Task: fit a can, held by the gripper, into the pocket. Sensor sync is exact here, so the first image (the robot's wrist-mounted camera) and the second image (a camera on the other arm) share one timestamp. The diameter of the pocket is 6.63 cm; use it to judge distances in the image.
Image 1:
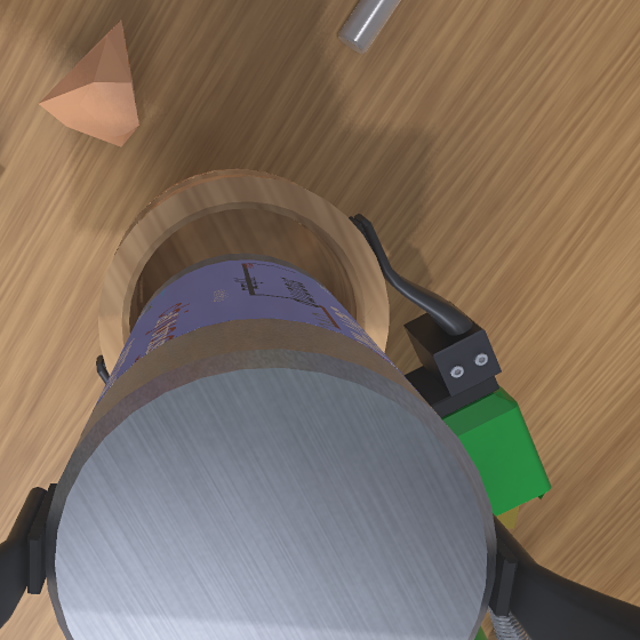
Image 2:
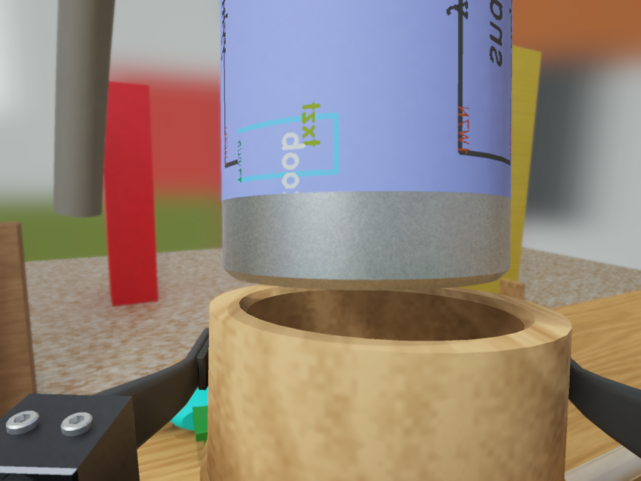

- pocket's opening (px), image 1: (243, 325)
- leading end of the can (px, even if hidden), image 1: (241, 365)
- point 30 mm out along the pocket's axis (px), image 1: (252, 351)
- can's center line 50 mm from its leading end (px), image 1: (249, 428)
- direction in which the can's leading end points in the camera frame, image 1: [0.04, -0.24, 0.97]
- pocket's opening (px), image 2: (380, 302)
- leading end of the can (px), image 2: (361, 272)
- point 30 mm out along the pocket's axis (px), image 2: (384, 183)
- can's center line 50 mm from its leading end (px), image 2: (361, 56)
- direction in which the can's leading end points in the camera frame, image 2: [0.00, 1.00, 0.03]
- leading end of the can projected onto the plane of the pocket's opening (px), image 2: (360, 308)
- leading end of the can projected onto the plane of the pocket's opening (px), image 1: (239, 357)

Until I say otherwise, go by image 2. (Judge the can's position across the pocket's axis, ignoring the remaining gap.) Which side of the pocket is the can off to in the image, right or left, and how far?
Left, 4.7 mm

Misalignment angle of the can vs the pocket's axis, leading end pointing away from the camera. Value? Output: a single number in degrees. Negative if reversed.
-1

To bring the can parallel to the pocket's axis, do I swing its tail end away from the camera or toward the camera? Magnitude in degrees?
toward, 1°

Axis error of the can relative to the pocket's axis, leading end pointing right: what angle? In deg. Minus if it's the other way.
2

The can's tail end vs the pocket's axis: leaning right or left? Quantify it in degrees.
left, 2°

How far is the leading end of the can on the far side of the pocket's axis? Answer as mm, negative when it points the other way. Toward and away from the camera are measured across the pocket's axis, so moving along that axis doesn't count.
-8.5

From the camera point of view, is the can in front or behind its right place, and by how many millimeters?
In front, 8.5 mm
